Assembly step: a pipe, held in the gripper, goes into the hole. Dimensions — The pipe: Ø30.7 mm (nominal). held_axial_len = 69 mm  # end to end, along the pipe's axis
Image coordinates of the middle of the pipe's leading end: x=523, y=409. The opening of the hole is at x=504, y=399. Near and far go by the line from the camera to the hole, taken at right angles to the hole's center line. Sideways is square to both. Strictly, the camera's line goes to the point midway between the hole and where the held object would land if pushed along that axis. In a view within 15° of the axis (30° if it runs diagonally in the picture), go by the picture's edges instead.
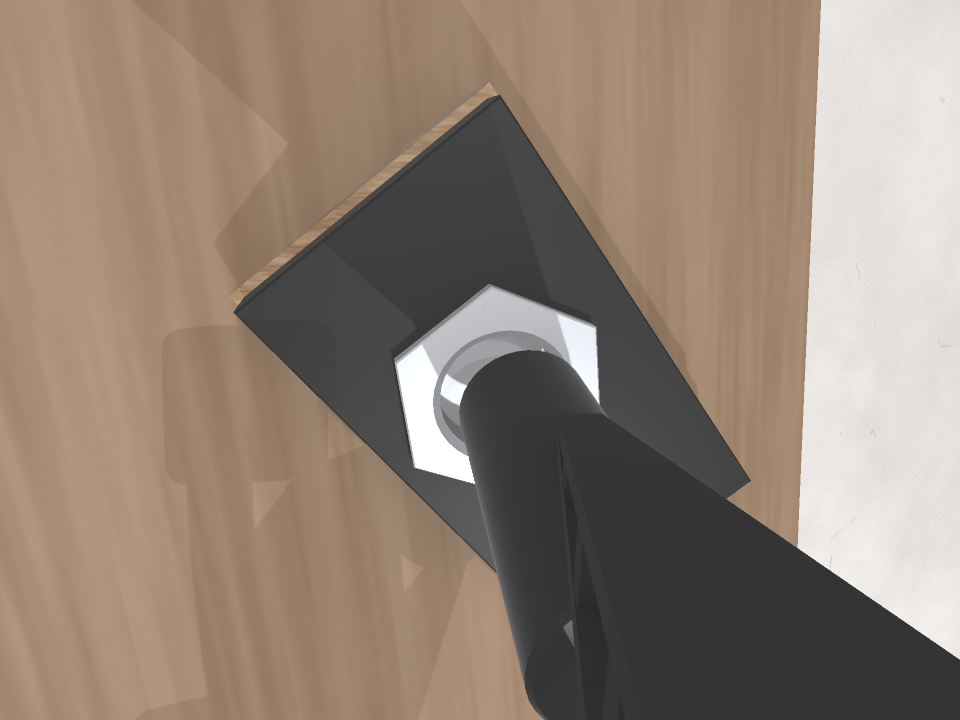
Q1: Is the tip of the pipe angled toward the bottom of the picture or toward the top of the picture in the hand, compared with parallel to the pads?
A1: Up
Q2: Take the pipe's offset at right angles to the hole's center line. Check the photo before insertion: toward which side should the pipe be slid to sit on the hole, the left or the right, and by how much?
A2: The left, 2.7 mm
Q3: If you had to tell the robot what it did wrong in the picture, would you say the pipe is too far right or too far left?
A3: I'd say it's too far right.
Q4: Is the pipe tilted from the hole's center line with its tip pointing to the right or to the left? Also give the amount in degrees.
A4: Right, 4°
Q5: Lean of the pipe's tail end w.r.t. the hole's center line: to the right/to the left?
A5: Left
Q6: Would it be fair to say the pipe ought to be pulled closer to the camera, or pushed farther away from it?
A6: pulled
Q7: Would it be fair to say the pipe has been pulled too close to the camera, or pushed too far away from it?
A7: pushed
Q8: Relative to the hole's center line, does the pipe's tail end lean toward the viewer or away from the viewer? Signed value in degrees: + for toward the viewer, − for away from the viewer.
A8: -3
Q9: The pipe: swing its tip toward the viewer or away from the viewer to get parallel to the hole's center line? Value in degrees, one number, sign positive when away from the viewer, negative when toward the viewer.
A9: 3
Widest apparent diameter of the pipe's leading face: 129 px
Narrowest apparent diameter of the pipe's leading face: 109 px
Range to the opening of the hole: 14.6 cm
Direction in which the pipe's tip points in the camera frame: [-0.16, -0.42, 0.90]
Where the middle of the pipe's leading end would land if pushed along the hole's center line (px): x=517, y=398
